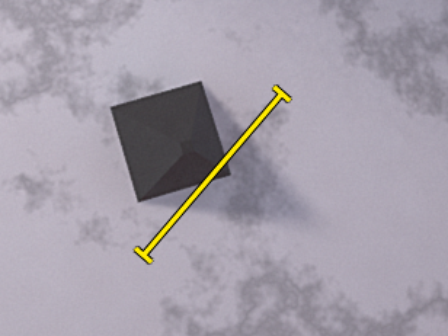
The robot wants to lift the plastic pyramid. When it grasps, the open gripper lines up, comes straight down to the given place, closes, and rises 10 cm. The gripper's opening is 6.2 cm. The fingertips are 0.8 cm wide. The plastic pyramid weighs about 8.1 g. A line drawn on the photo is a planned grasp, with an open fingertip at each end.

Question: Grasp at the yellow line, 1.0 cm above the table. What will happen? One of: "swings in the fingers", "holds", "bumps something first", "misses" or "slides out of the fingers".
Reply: slides out of the fingers
